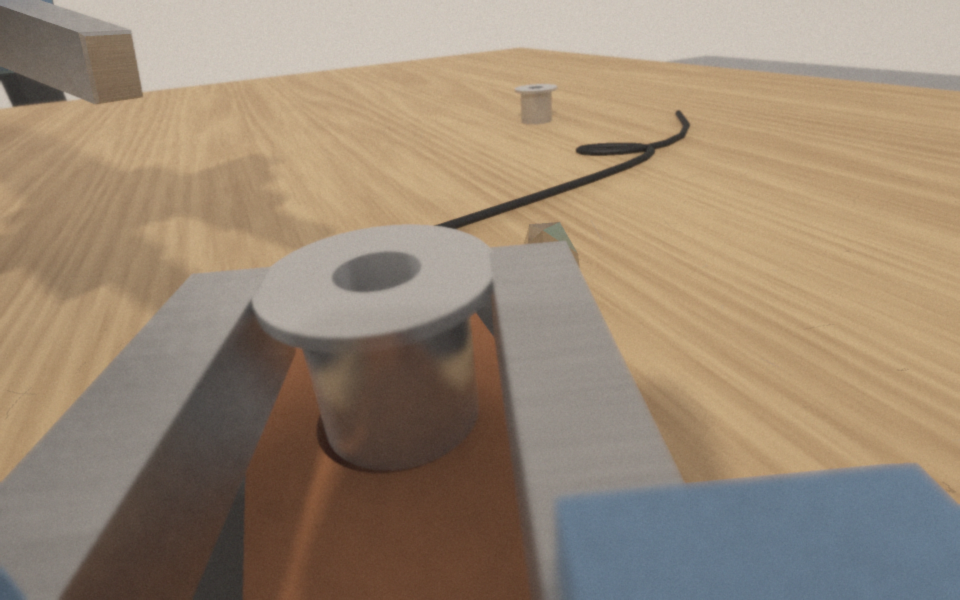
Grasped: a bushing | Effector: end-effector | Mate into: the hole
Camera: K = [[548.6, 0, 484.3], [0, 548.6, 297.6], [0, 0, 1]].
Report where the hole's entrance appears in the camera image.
(398,412)
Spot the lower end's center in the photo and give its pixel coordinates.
(403,411)
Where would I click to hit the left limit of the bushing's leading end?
(326,428)
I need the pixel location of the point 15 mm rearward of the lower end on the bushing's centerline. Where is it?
(388,329)
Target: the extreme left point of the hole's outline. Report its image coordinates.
(316,430)
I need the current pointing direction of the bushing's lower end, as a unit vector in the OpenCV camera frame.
[0.07, 0.87, 0.50]
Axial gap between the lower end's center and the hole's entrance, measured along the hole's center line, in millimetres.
0.3 mm
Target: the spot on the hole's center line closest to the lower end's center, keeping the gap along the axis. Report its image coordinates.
(397,410)
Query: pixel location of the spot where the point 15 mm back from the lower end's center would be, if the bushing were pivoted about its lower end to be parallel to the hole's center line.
(388,328)
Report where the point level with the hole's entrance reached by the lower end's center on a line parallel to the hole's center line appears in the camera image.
(403,413)
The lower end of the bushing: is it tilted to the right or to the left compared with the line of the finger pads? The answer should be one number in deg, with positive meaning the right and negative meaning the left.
0
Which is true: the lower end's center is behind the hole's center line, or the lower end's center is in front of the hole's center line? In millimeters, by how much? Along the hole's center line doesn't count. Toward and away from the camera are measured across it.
0.6 mm in front
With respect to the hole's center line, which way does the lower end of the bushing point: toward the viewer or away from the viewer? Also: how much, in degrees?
1° away
